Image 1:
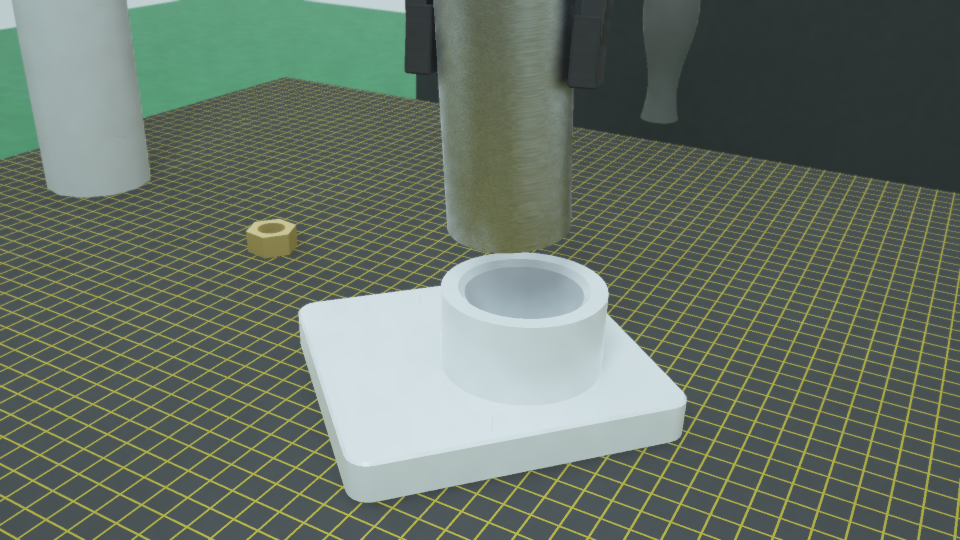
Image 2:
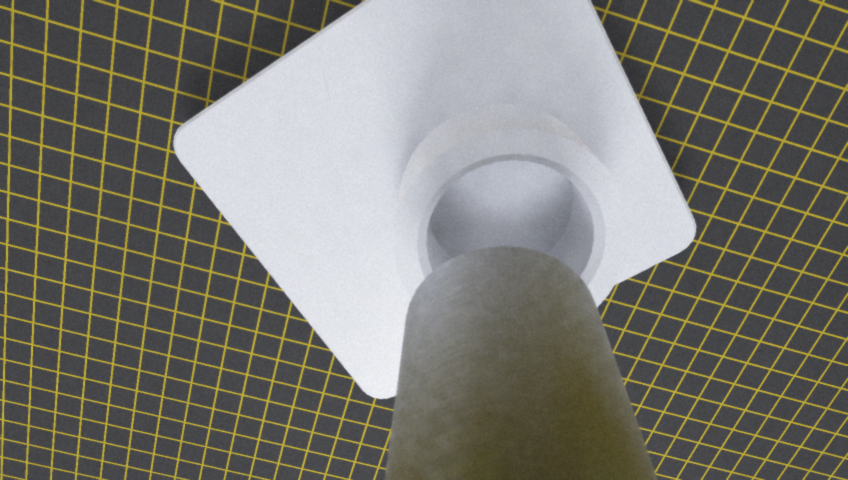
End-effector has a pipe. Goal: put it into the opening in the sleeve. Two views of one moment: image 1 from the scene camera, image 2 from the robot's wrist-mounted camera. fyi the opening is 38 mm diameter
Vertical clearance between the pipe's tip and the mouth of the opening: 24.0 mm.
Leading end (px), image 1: (508, 223)
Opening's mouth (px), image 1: (524, 286)
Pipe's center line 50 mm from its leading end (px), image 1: (505, 57)
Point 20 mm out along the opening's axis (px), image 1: (527, 228)
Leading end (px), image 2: (500, 329)
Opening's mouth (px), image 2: (510, 245)
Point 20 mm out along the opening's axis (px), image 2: (523, 286)
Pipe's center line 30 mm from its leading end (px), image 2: (513, 451)
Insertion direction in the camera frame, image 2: [0.01, -0.40, 0.92]
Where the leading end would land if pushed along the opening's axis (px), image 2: (489, 274)
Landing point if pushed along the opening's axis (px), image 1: (506, 295)
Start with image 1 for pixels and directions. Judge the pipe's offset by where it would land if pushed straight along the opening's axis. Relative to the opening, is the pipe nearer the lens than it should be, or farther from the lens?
Nearer
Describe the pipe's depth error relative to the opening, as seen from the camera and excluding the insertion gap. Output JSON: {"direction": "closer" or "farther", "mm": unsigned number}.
{"direction": "closer", "mm": 6.4}
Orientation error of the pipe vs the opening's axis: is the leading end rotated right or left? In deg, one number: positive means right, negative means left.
3.1
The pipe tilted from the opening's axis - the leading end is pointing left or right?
Right
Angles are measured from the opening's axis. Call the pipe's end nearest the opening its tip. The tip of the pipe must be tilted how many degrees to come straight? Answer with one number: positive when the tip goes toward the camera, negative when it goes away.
+4.6°
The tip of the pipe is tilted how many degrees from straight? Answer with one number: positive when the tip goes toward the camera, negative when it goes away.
-4.6°
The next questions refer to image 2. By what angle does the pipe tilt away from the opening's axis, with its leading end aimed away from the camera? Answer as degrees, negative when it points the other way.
-4.3
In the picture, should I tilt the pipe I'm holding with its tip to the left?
Yes
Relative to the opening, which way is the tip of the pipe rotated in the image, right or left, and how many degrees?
Right, 3.5 degrees
